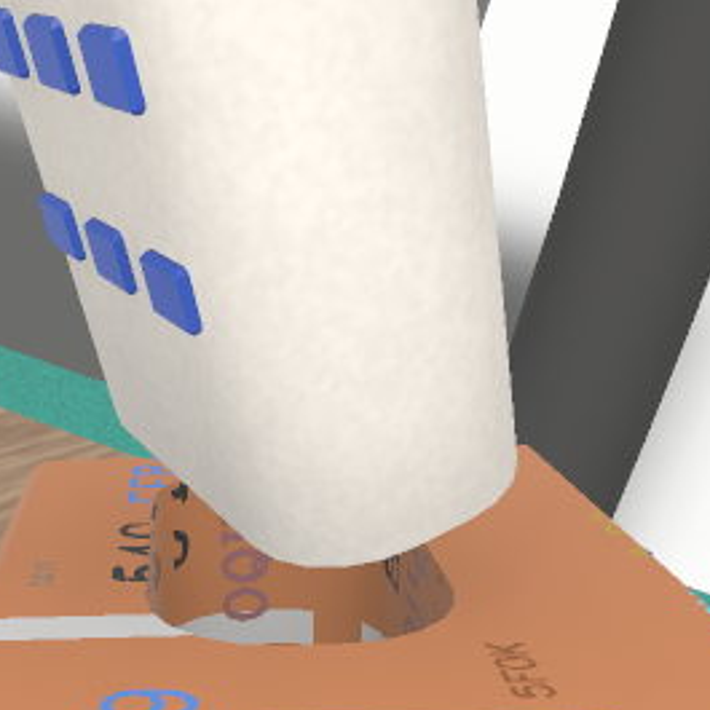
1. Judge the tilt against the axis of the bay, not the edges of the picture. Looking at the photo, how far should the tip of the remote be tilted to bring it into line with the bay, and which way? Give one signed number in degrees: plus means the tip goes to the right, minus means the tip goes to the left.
-11°
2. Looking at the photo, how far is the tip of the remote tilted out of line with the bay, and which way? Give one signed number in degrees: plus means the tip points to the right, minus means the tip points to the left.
11°
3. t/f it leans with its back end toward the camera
true
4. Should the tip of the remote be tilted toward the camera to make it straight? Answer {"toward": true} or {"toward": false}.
{"toward": true}
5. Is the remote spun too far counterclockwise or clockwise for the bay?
Counterclockwise
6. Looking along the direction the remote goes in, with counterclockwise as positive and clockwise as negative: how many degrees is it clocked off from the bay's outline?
23°
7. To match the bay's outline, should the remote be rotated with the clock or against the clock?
with
